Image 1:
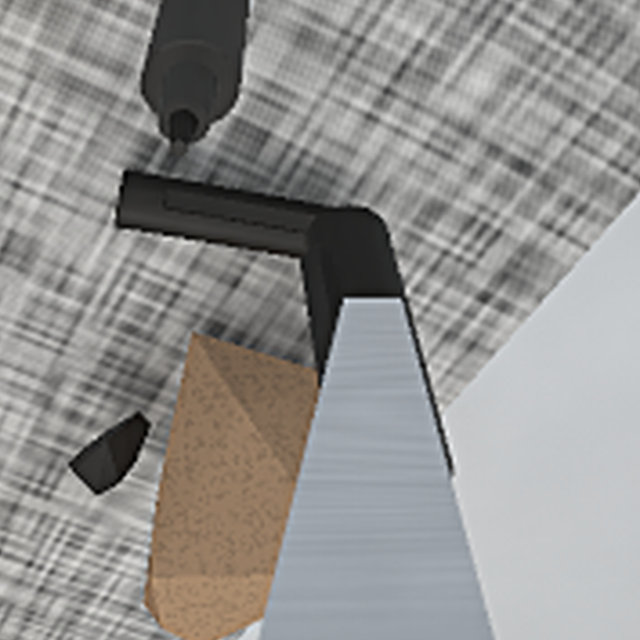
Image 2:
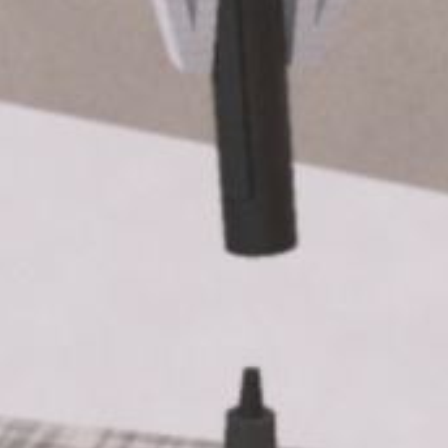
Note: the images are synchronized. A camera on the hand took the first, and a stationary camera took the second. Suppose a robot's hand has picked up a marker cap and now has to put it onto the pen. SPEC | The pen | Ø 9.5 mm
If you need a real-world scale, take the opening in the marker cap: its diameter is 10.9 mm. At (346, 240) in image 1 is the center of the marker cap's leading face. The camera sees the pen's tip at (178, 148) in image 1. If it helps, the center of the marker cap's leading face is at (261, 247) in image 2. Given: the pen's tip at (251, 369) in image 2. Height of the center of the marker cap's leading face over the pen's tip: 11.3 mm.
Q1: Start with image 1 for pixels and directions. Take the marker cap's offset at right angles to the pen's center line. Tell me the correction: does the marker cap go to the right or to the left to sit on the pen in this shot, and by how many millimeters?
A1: To the left, 26 millimeters
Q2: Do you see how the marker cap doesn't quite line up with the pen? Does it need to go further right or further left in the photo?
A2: It needs to go further left.
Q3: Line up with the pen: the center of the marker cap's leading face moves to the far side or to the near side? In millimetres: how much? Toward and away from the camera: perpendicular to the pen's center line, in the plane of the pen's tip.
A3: 8 mm to the near side
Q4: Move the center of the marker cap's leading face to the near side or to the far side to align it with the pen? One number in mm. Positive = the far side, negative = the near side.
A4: -8
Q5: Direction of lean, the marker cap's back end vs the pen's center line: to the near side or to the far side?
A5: Near side
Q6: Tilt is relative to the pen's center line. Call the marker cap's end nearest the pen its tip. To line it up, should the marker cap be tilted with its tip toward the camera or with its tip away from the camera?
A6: Tilt it 4° with its tip toward the camera.
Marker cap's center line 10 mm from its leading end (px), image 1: (355, 278)
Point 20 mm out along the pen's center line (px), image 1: (166, 223)
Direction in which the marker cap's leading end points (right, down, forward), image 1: [-0.15, -0.66, 0.73]
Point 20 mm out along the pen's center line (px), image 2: (253, 253)
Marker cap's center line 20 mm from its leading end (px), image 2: (253, 132)
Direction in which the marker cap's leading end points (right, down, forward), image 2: [0.06, 0.90, 0.44]
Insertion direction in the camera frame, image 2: [-0.03, 0.87, 0.50]
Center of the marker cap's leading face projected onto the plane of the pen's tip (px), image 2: (260, 309)
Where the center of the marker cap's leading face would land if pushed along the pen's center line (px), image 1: (345, 198)
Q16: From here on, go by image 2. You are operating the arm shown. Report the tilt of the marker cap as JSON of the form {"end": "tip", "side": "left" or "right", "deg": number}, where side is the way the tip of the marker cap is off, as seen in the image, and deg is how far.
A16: {"end": "tip", "side": "right", "deg": 5}
